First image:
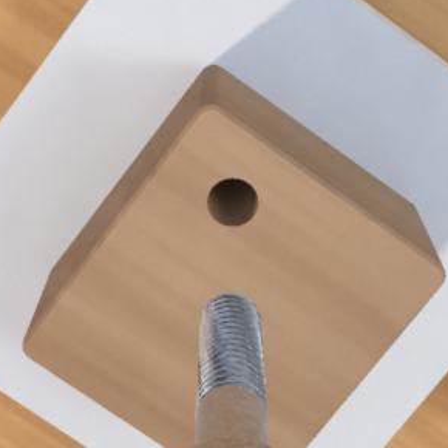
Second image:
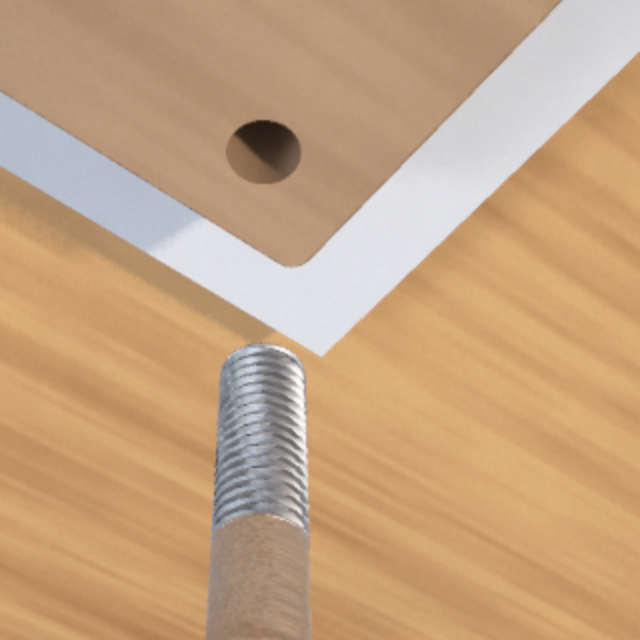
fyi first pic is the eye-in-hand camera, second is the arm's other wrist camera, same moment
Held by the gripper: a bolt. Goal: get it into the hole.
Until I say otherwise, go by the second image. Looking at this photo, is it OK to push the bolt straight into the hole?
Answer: Yes. It's lined up and straight, so push it straight in.
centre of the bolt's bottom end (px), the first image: [230, 319]
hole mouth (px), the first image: [232, 202]
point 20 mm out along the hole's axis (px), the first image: [232, 255]
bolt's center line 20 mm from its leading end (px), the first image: [231, 412]
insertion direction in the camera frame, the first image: [0.00, -0.17, 0.98]
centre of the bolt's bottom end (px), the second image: [263, 373]
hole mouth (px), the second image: [263, 152]
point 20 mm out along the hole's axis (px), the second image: [262, 254]
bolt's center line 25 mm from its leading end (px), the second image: [259, 589]
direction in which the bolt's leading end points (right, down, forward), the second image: [0.00, -0.61, 0.79]
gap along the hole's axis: 3.86 cm
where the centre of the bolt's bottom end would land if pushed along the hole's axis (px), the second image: [266, 152]
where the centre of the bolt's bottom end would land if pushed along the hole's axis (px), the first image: [231, 202]
